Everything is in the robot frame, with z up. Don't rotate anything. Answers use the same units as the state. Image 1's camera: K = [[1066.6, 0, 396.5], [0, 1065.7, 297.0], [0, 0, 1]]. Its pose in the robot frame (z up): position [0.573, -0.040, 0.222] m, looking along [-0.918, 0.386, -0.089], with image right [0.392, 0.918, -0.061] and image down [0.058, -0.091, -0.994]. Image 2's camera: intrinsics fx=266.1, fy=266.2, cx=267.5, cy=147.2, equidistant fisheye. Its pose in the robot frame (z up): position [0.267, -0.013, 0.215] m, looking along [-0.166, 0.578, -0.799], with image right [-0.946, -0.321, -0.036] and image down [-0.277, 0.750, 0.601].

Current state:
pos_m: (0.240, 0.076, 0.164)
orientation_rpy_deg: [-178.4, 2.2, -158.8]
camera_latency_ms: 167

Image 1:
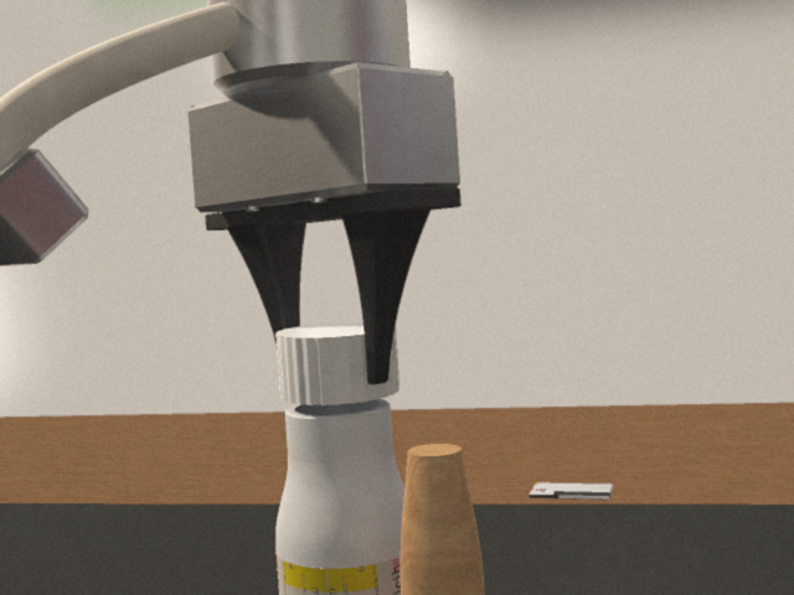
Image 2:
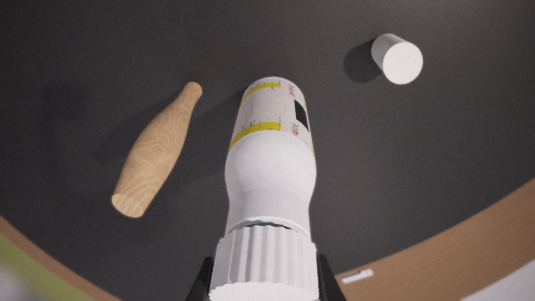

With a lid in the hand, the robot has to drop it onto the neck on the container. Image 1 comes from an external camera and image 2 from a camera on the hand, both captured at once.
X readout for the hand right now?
0.240
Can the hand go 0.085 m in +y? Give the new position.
(0.240, 0.161, 0.164)
